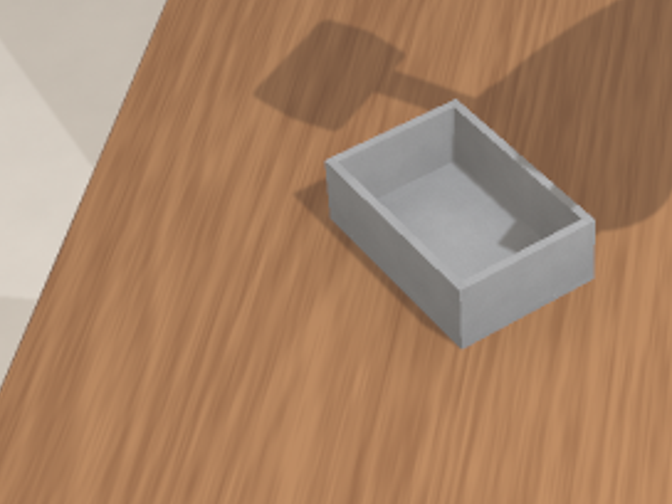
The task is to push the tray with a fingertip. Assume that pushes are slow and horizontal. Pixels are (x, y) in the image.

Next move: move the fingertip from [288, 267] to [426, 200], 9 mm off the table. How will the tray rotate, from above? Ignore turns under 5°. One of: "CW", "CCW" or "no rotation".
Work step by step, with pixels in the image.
In the image, it goes mostly right.
The center of mass is at [459, 226]. Projected to the push's height, it's at [459, 232].
The push's line passes above the center of mass.
Pushing right, above the center of mass, turns it clockwise.
Answer: CW
